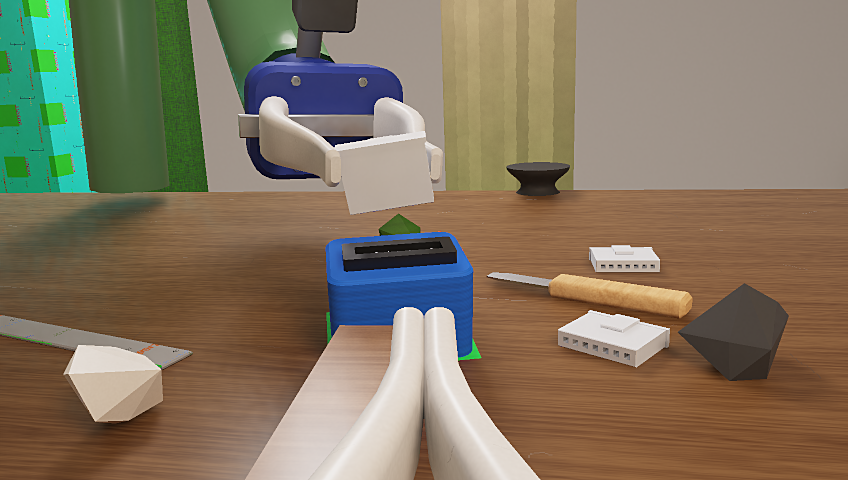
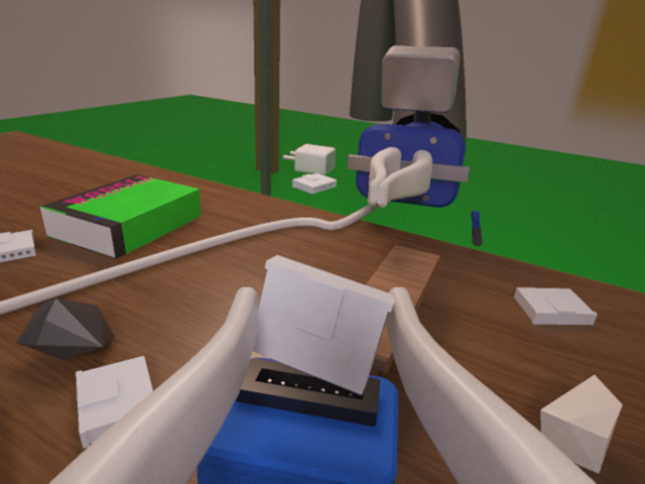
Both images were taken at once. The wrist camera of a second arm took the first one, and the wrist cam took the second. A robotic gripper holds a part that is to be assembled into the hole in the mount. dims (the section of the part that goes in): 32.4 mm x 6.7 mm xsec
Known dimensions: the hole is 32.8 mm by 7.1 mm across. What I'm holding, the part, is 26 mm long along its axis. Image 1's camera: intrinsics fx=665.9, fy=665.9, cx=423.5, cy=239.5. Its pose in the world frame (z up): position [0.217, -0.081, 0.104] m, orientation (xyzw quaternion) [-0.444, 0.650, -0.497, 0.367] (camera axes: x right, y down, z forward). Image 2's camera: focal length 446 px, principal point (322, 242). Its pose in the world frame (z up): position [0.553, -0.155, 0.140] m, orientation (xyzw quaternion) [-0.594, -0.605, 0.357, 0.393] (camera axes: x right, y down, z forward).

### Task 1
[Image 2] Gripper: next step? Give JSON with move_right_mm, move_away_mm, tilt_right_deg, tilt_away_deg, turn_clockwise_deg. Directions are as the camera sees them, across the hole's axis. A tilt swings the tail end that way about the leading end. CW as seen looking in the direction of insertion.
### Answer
{"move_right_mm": 1.0, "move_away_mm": 10.9, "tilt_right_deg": -10, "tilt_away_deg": -4, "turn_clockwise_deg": -8}
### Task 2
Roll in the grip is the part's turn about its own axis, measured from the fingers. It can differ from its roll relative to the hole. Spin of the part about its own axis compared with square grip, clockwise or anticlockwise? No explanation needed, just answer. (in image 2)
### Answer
Clockwise
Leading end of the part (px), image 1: (392, 205)
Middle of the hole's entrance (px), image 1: (398, 247)
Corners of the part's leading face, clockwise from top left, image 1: (351, 208), (433, 195), (434, 202), (350, 215)
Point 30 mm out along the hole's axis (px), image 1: (396, 170)
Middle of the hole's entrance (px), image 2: (310, 383)
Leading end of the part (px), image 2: (307, 366)
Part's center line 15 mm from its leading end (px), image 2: (321, 317)
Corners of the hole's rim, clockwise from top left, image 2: (261, 367), (364, 385), (362, 400), (254, 381)
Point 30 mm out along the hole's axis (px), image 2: (316, 293)
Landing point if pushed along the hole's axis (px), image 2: (304, 407)
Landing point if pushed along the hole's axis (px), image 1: (393, 237)
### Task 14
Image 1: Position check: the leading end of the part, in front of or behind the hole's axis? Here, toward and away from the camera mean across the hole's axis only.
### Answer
Behind
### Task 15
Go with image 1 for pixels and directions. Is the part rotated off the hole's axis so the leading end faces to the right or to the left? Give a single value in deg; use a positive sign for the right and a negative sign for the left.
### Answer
+8
